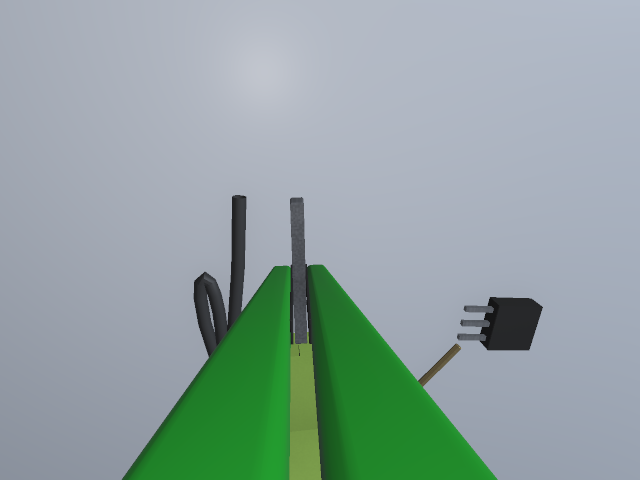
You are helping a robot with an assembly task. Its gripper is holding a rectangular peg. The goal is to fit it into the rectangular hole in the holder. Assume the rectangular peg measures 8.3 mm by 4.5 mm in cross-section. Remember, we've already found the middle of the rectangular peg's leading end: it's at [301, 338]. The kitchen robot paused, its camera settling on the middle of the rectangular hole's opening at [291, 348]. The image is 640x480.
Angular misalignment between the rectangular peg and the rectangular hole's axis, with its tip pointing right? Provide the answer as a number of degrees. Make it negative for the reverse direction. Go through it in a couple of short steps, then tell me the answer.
Tip at [301, 338]
50 mm back along its center line: [297, 212]
If it were straight, that would be at [294, 213]
The difference has a component of 2.3 px right
At about 2.93 px/mm, that's 2.3 / 2.93 = 0.8 mm
Its rear end leans asin(0.8 / 50) = 1° that way, so its tip points left
Final answer: -1
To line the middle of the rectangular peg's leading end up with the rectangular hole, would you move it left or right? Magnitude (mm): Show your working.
Tip at [301, 338], rectangular hole at [291, 348]
Gap along the axis ≈ 3.8 mm
Pushed straight in, it lands at [301, 346]
Its miss has a component of 9.8 px right
Scale that way ≈ 2.59 px/mm
Offset = 9.8 / 2.59 = 3.8 mm
Final answer: 3.8 mm left
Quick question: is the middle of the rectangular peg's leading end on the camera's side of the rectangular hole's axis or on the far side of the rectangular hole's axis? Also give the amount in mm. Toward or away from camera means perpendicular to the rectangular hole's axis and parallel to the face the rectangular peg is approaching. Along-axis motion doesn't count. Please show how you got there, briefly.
Tip at [301, 338], rectangular hole at [291, 348]
Gap along the axis ≈ 3.8 mm
Pushed straight in, it lands at [301, 346]
Its miss has a component of 1.7 px away from the camera
Scale that way ≈ 1.53 px/mm
Offset = 1.7 / 1.53 = 1.1 mm
Final answer: 1.1 mm to the far side
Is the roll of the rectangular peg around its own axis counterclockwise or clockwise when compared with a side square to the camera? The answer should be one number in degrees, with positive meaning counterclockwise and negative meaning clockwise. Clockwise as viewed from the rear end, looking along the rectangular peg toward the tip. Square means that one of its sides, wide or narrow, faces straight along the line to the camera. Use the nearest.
0
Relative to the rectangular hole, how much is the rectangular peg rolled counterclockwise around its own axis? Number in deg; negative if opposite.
-3
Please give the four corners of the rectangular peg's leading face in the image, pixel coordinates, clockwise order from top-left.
[296, 333], [305, 332], [305, 343], [296, 343]
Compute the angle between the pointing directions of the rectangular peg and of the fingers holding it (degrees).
90
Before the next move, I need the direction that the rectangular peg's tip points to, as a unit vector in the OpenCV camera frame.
[0.01, 0.94, 0.34]
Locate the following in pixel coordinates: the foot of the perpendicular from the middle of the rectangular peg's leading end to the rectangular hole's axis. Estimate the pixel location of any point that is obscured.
[291, 340]
